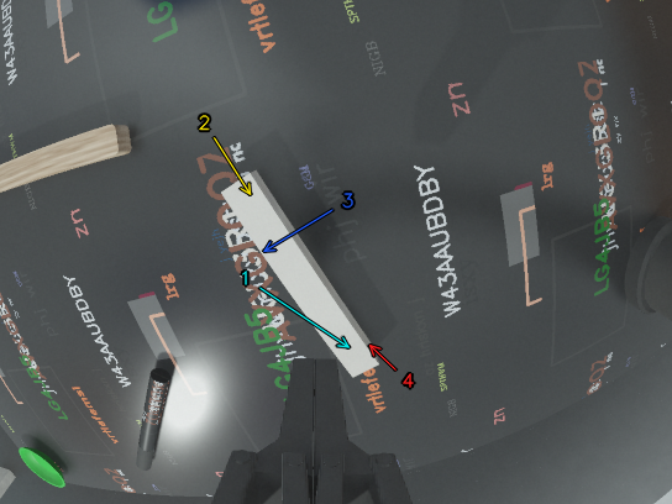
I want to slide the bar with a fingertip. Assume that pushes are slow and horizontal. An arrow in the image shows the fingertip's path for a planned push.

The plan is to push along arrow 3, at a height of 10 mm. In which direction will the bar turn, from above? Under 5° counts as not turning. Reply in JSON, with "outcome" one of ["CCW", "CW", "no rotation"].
{"outcome": "CCW"}
